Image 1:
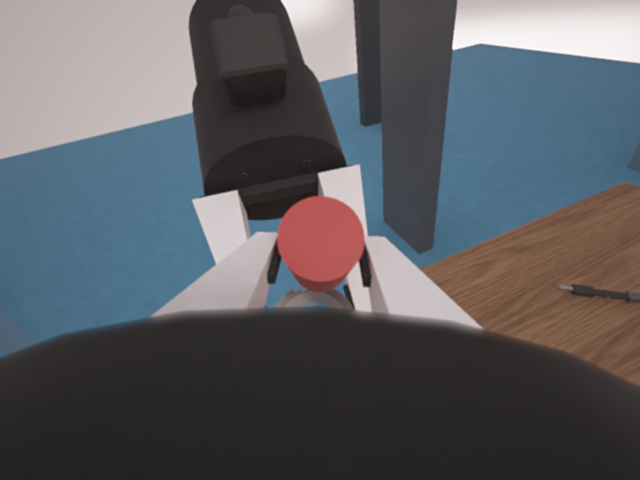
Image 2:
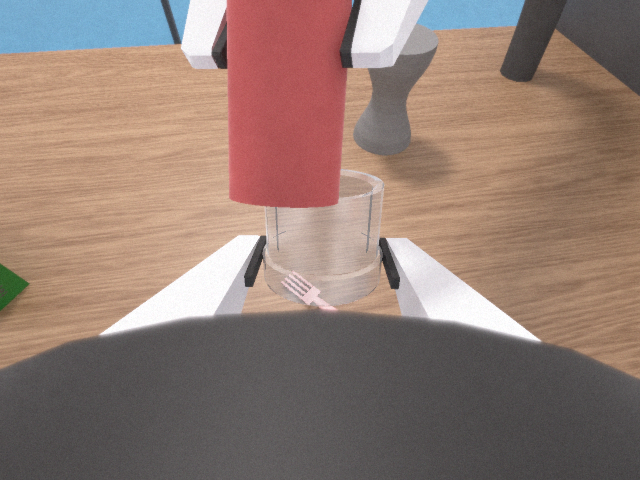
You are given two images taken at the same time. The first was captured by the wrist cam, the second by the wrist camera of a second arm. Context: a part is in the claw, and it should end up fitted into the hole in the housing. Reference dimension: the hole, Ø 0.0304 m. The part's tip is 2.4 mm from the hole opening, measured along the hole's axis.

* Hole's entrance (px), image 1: [313, 326]
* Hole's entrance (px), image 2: [323, 181]
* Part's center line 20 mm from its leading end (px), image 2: [287, 108]
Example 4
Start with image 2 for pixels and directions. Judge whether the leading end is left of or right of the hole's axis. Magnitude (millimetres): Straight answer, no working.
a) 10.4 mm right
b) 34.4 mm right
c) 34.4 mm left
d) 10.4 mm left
d
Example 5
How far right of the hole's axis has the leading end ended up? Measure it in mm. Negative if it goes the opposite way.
-10.4
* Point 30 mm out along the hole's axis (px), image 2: [325, 72]
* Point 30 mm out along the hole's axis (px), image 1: [312, 312]
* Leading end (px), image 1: [319, 263]
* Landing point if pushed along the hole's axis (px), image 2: [285, 208]
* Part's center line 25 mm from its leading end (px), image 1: [320, 253]
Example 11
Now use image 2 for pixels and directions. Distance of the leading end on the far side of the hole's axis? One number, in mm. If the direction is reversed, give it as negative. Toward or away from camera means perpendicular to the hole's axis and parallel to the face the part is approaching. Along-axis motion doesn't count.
-24.9
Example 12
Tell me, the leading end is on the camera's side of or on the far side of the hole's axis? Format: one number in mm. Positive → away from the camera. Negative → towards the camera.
-24.9
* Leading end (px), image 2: [284, 198]
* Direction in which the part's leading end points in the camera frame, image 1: [-0.02, 0.21, 0.98]
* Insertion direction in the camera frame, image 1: [-0.02, 0.39, 0.92]
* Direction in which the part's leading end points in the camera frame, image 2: [-0.06, 0.97, 0.25]
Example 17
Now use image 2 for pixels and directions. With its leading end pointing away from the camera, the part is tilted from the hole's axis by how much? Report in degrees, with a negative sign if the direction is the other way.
-10.2
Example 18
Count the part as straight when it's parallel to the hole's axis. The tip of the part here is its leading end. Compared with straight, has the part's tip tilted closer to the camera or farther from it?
Closer to the camera.
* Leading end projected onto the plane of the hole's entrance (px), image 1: [319, 265]
